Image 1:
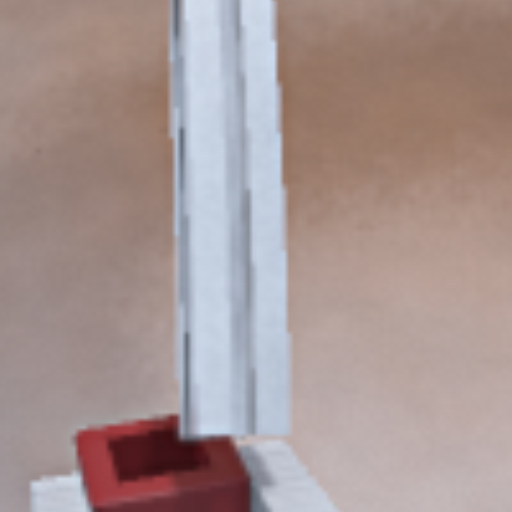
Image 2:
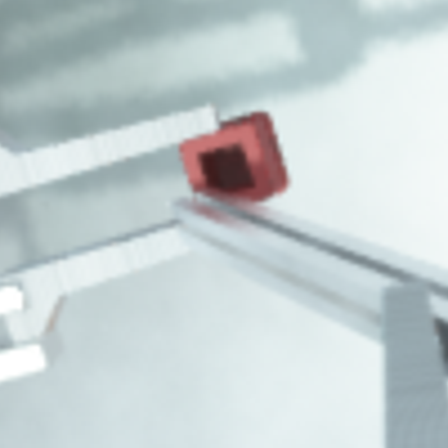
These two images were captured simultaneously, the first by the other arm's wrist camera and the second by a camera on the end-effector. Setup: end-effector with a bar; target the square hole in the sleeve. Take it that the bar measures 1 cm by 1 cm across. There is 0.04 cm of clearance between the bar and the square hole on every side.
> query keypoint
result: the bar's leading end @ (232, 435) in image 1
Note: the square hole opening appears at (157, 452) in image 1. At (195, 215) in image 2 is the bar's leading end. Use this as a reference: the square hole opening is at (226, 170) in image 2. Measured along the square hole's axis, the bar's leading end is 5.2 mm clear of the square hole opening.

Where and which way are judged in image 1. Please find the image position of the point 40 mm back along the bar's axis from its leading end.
(222, 76)
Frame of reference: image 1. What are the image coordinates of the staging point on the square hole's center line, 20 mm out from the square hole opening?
(139, 291)
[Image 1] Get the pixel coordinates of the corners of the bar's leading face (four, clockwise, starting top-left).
(178, 437), (196, 435), (289, 434), (265, 436)
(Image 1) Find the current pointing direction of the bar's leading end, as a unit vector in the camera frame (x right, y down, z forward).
[0.00, 0.99, -0.15]
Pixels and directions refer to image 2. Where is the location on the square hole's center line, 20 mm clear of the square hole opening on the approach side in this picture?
(211, 180)
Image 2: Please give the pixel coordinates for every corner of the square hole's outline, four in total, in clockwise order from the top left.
(196, 154), (241, 140), (255, 187), (210, 199)
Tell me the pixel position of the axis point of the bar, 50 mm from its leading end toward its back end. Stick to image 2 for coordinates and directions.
(290, 255)
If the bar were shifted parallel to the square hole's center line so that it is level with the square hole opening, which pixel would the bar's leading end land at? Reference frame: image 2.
(199, 211)
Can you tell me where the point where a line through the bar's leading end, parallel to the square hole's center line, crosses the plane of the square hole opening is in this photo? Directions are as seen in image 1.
(235, 477)
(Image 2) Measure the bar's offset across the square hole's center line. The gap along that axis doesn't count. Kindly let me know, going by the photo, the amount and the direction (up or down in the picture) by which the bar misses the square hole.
Down, 9 mm
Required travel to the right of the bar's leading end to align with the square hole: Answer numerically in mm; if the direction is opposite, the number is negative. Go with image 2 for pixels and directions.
6
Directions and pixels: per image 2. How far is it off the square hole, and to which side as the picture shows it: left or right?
6 mm to the left
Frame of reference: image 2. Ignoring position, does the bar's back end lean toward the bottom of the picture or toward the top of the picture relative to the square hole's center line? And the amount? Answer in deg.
Down, 1°
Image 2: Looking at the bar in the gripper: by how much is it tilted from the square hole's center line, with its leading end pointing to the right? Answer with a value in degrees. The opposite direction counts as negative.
-30
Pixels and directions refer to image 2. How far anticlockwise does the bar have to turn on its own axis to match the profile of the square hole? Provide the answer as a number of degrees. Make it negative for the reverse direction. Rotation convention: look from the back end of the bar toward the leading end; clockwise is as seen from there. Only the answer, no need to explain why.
-2
